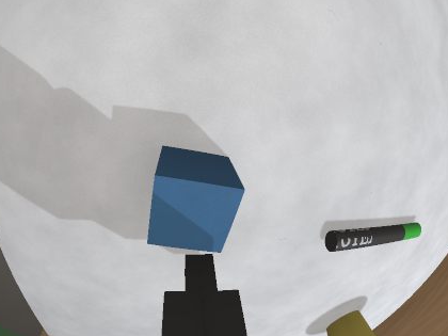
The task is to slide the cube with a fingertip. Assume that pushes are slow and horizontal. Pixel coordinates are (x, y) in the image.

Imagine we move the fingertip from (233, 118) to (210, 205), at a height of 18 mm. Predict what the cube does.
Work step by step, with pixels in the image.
In the image, it goes mostly down.
The center of mass is at (190, 197).
The push's line passes right of the center of mass.
Pushing down, right of the center of mass, turns it clockwise.
Answer: It slides, and turns clockwise by about 25° (seen from above).
